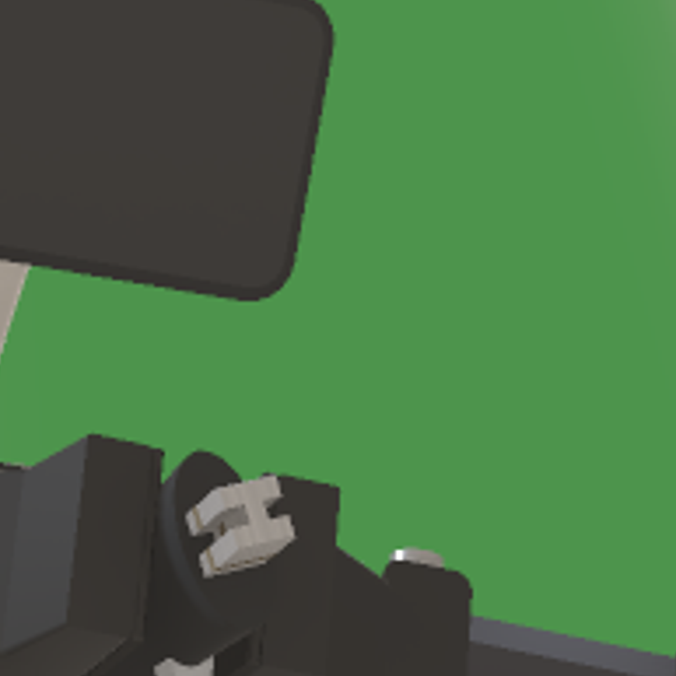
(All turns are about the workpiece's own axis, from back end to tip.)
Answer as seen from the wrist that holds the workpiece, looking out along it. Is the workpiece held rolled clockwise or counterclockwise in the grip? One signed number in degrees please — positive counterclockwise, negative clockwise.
-25

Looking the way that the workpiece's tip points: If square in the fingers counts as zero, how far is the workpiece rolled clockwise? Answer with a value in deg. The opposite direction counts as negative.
+25

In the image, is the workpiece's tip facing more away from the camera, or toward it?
Toward
